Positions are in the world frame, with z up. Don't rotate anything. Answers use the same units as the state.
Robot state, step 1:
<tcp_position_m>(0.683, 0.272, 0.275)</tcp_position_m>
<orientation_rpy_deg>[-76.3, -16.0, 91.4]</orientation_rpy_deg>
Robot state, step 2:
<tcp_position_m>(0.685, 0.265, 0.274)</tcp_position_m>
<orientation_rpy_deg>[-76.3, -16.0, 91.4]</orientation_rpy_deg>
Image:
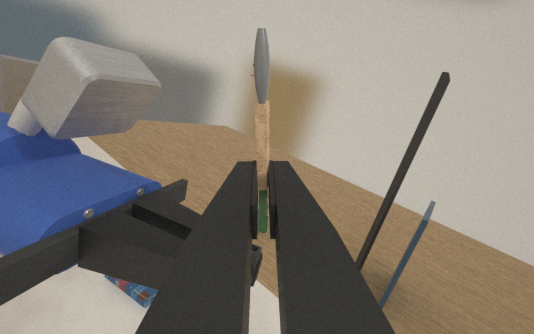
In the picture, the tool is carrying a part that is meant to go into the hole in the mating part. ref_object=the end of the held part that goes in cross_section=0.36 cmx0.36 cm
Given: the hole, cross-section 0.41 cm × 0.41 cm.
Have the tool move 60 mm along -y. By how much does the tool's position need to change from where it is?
(0.000, -0.060, 0.000)
